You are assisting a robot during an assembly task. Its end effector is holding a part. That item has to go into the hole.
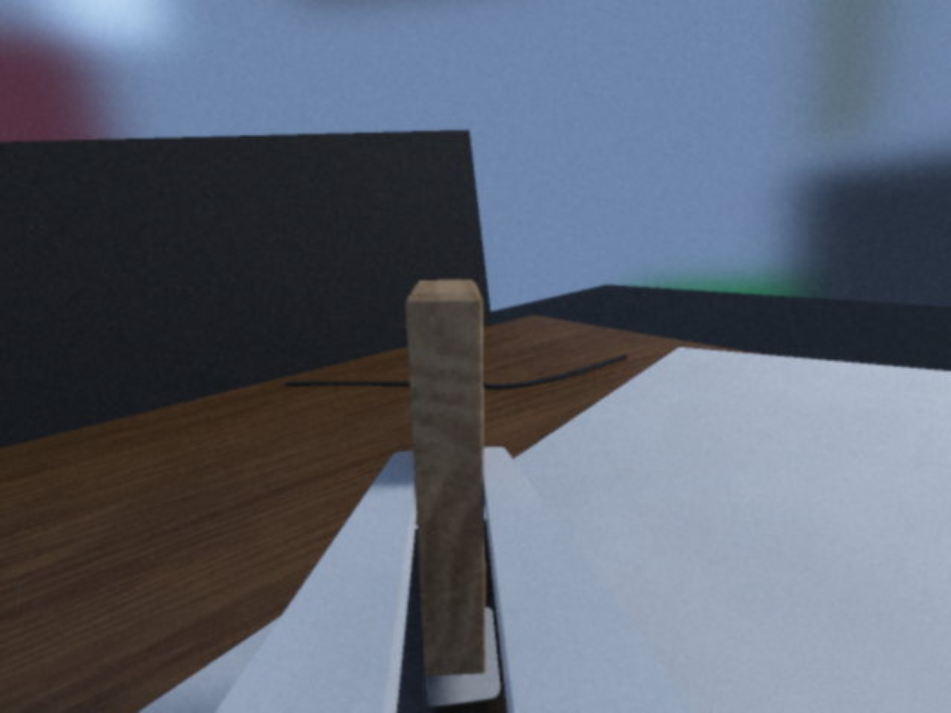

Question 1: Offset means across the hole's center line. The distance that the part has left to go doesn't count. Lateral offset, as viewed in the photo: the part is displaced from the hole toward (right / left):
Left

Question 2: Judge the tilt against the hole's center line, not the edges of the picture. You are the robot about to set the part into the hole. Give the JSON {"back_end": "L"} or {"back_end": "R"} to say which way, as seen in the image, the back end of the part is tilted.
{"back_end": "R"}

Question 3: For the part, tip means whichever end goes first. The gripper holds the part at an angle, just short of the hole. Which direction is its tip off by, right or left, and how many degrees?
Left, 6 degrees

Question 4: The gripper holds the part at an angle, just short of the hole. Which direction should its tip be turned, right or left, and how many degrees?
Right, 6 degrees
